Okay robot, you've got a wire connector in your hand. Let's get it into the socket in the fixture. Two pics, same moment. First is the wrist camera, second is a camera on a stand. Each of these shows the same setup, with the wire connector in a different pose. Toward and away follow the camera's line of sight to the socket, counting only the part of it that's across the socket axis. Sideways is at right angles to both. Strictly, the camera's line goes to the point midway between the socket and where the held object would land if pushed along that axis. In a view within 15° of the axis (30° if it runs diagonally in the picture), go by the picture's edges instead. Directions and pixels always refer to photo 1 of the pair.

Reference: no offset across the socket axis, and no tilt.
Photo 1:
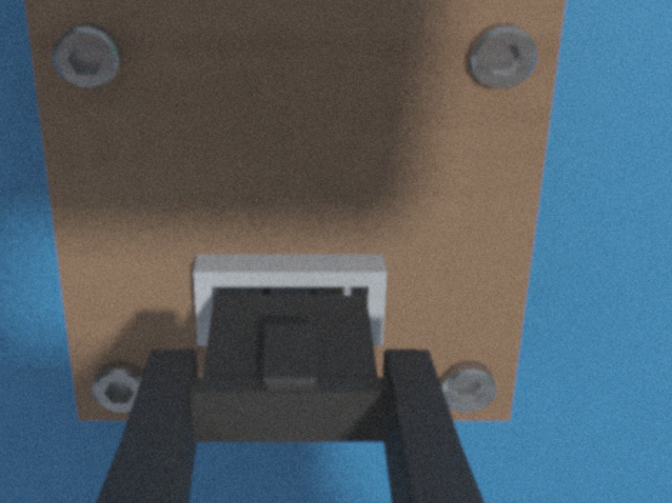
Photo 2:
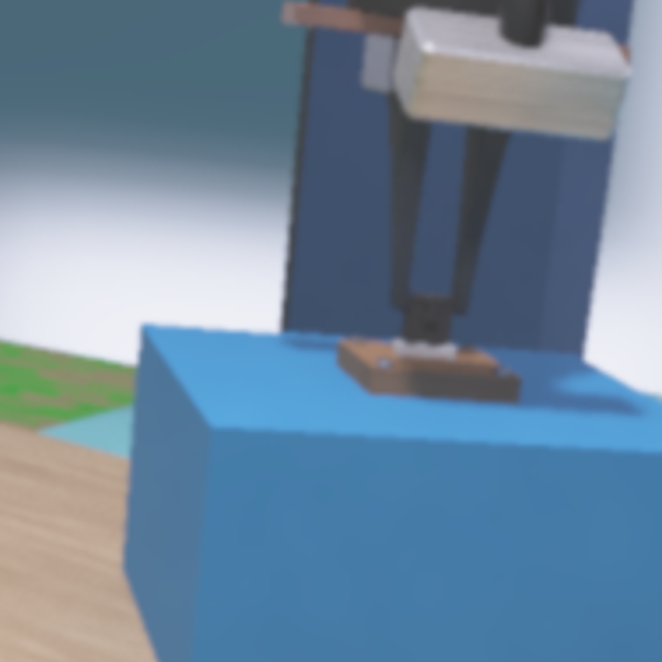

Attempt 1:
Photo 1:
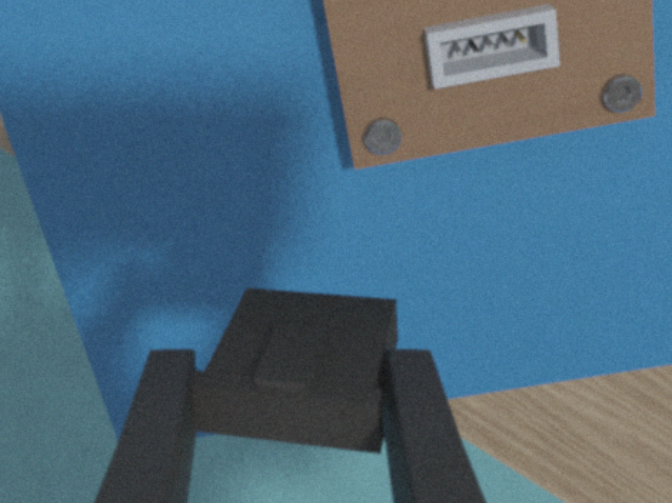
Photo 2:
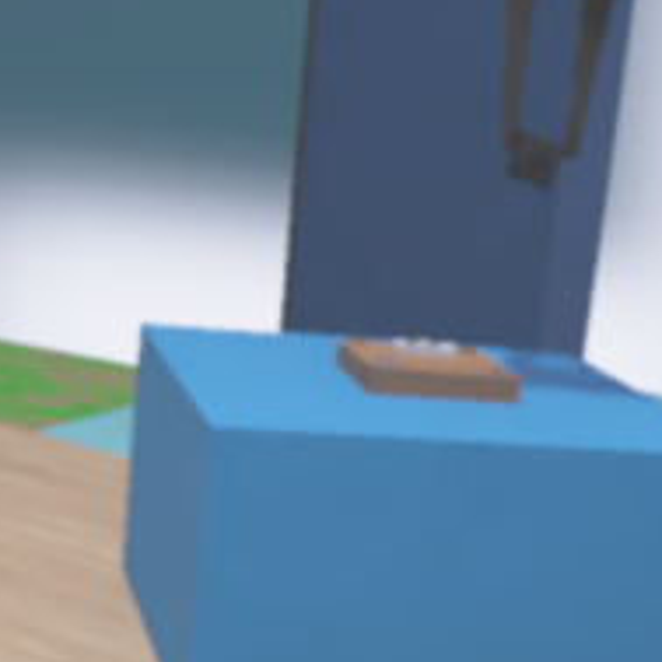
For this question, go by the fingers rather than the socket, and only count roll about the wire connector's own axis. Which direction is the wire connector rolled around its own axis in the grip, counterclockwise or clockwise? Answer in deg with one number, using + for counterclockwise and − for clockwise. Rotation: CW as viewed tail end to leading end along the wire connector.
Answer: 5.4

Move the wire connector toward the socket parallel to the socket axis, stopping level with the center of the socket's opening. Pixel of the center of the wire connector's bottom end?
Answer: (310, 111)

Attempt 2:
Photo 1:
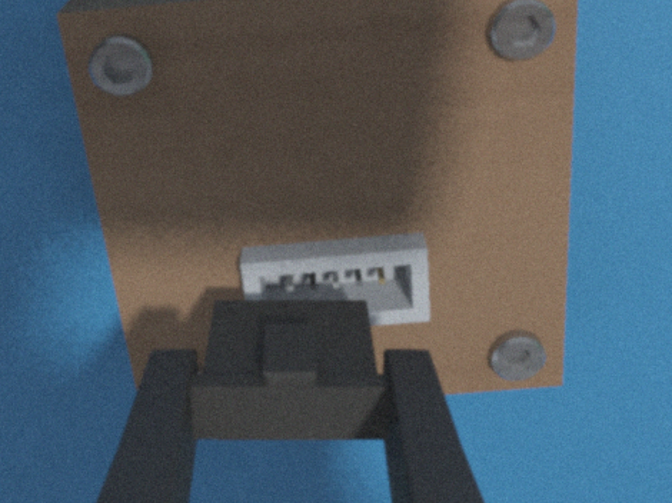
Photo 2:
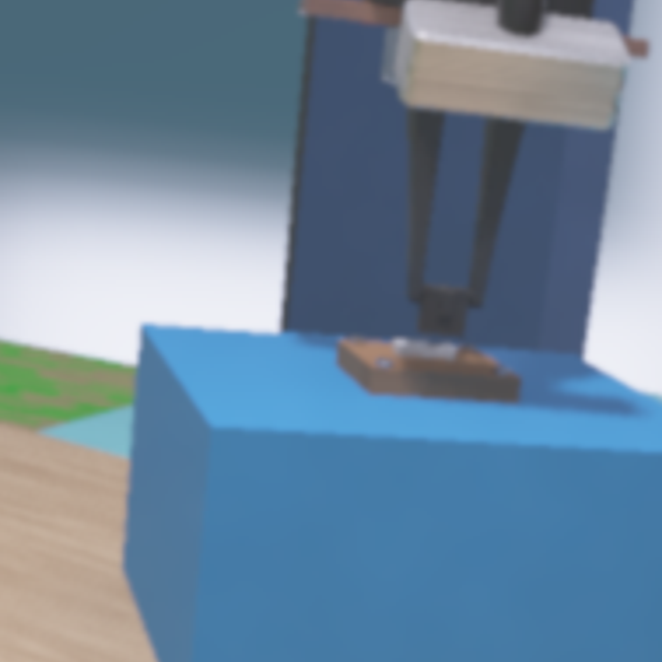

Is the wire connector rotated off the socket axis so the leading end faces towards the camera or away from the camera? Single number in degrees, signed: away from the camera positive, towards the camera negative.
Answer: 4.0

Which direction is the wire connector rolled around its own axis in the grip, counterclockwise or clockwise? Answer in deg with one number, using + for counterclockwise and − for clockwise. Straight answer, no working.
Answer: 0.0

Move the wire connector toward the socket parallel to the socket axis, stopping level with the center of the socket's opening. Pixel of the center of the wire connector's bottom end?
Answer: (290, 299)

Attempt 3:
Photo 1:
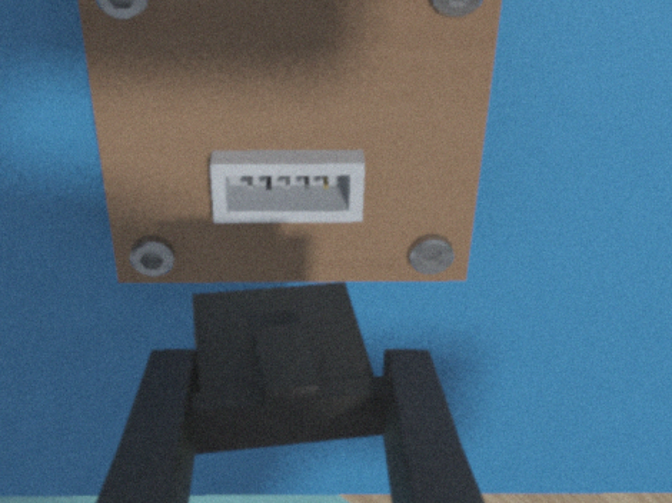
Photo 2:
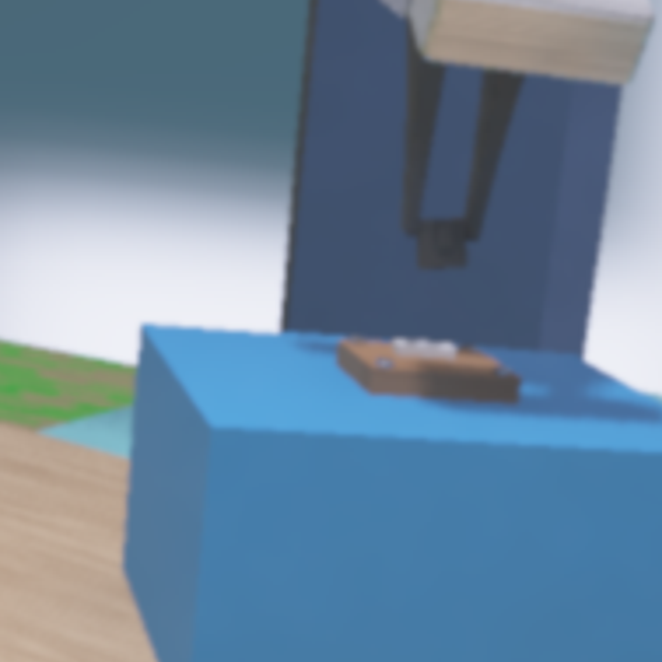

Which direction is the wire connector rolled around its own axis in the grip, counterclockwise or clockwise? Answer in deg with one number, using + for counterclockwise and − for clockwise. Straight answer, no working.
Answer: -1.4

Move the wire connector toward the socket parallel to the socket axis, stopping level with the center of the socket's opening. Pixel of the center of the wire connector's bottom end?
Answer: (272, 166)

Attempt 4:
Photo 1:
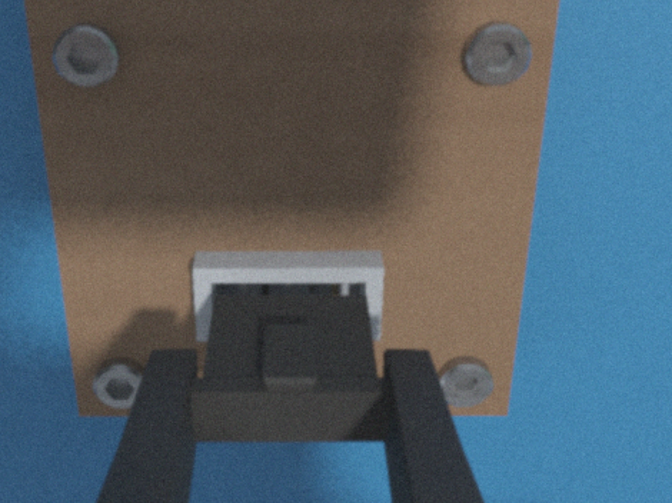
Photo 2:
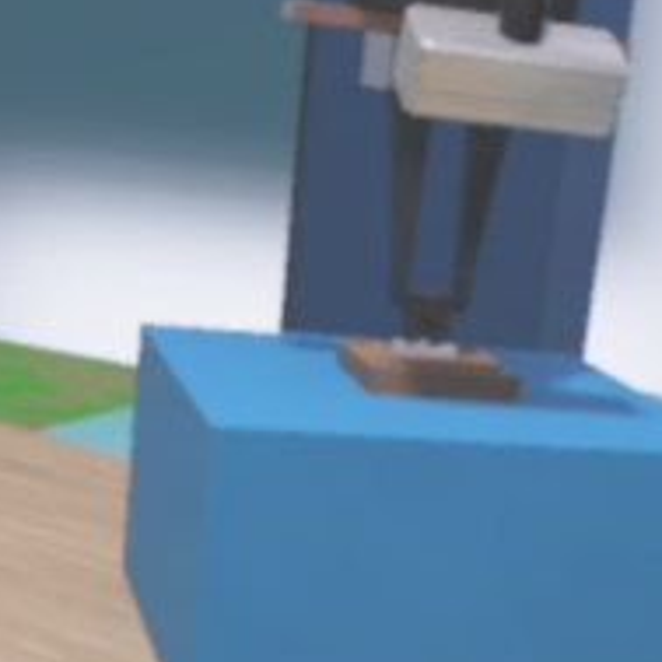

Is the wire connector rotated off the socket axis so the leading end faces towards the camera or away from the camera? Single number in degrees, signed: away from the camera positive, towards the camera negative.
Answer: 0.0

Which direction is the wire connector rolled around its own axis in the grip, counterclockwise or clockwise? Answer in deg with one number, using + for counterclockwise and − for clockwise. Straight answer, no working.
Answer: 0.2

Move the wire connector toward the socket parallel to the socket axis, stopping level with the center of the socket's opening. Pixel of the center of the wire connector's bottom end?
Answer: (290, 304)
